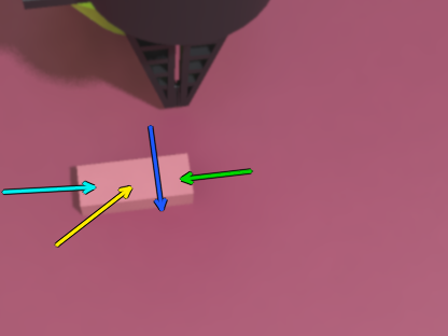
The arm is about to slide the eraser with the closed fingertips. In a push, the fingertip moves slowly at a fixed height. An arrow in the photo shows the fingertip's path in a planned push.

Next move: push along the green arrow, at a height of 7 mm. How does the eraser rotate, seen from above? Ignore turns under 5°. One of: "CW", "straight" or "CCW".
straight
